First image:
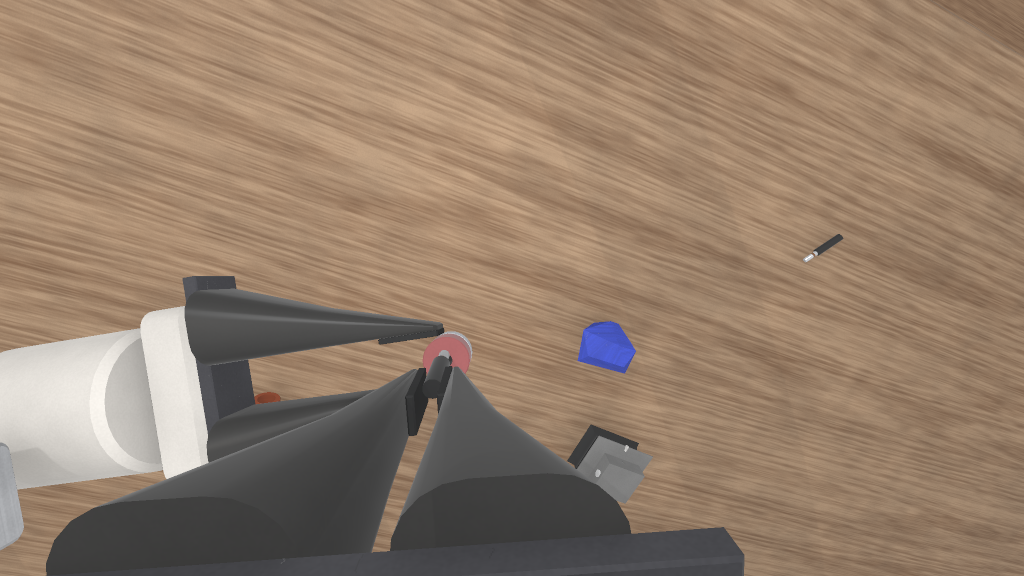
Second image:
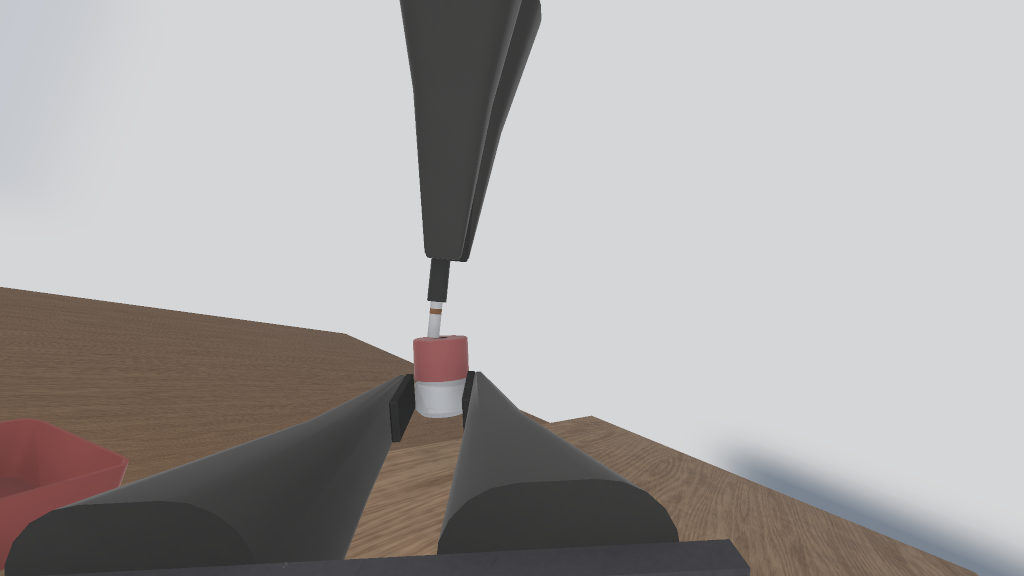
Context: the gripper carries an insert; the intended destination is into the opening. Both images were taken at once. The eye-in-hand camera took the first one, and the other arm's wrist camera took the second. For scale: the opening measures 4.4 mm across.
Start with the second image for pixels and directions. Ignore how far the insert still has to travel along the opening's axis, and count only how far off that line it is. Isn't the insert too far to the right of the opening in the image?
No
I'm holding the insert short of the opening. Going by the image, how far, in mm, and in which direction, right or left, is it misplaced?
2.3 mm, left
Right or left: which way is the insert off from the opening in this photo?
It's off to the left.
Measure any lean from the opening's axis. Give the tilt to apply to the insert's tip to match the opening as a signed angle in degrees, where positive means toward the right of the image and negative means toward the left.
+7.9°
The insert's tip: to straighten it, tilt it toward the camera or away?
Toward, by 2.4°.
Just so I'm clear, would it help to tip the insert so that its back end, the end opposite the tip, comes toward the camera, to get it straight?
No
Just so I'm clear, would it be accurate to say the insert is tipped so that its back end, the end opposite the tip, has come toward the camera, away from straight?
Yes
